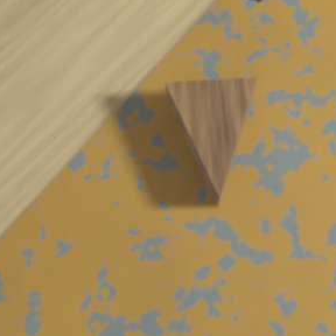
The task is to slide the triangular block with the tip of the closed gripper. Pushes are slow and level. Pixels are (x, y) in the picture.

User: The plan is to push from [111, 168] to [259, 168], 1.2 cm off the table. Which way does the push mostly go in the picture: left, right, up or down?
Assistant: right

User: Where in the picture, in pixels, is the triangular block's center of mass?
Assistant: [213, 124]

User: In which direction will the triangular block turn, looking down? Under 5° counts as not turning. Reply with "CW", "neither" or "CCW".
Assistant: CCW
